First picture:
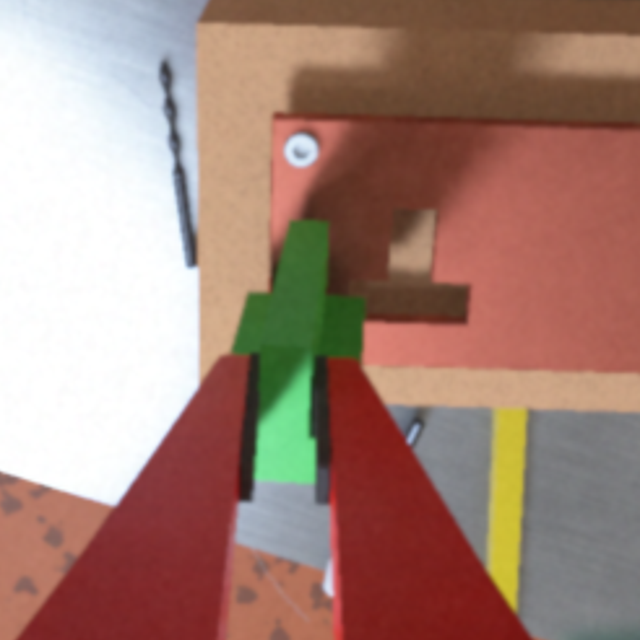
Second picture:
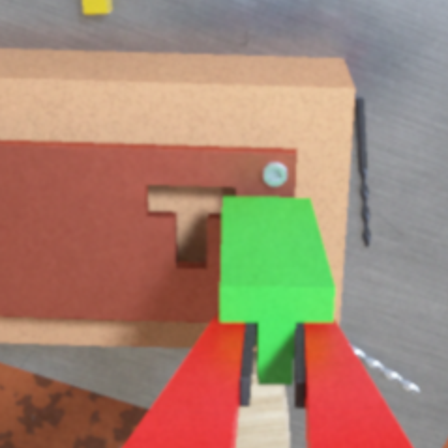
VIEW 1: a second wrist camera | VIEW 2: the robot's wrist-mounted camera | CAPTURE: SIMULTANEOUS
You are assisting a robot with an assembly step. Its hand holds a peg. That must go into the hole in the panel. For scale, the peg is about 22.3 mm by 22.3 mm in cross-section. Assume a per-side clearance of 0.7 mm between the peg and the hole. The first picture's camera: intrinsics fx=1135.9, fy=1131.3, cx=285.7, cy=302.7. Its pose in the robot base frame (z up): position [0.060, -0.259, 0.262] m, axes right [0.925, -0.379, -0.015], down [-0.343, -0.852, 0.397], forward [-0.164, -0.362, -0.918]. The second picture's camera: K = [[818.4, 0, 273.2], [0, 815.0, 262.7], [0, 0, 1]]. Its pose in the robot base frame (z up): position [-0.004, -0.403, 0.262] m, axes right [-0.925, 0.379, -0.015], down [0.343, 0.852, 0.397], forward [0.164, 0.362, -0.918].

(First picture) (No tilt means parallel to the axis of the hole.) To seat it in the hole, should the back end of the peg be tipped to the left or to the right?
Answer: right

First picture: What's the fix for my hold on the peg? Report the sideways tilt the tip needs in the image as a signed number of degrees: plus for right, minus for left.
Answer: -4°

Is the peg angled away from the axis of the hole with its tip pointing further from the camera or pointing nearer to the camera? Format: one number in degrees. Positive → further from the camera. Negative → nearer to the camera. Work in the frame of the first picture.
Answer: 1

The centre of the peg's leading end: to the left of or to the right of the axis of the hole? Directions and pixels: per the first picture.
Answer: Left

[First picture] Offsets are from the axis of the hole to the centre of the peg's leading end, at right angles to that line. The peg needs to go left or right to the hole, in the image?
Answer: Right

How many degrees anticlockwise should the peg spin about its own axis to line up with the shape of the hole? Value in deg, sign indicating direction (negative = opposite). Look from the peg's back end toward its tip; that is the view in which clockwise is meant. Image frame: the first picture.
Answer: 0

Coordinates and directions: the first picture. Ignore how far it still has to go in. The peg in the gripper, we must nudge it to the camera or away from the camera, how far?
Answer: Away from the camera, 3.1 mm.

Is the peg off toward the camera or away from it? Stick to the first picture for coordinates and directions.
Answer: toward
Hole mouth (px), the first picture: [411, 267]
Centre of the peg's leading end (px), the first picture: [307, 276]
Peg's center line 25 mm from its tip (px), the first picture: [297, 332]
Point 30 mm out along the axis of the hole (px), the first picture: [427, 333]
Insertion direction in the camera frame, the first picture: [0.02, -0.40, 0.92]
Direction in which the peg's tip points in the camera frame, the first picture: [0.08, -0.39, 0.92]
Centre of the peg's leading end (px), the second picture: [265, 237]
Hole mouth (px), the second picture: [190, 228]
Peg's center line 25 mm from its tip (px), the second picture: [270, 277]
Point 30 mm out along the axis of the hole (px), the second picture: [177, 274]
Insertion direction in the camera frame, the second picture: [0.02, -0.40, 0.92]
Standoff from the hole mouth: 5.8 mm
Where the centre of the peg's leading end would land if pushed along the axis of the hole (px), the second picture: [266, 230]
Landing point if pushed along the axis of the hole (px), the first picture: [307, 265]

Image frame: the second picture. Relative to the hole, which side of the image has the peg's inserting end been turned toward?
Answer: Left

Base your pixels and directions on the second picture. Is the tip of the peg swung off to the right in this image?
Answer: No.

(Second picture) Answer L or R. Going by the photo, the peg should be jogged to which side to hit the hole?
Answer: L
